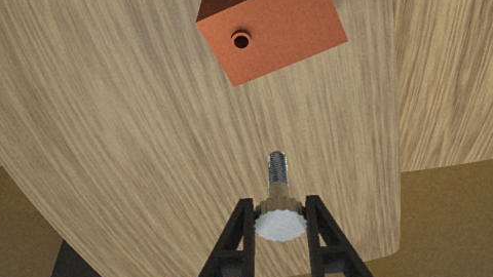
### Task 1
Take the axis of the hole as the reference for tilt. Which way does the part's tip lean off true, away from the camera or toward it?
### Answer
Away
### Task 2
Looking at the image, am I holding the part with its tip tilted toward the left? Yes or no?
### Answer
No
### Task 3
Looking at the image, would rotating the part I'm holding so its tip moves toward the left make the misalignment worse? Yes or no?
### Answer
No
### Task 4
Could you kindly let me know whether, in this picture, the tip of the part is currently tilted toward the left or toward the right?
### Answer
The tip is tilted toward the right.
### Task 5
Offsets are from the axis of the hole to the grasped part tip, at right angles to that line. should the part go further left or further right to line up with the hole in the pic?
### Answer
further left
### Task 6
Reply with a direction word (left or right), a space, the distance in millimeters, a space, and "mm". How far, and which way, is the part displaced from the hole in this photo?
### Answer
right 13 mm
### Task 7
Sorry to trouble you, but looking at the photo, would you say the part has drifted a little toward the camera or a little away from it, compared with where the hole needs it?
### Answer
toward
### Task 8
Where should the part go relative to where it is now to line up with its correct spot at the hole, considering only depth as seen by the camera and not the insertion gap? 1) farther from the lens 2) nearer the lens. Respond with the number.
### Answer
1
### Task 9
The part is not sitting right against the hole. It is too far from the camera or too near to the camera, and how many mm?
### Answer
Too near to the camera, by 1 mm.
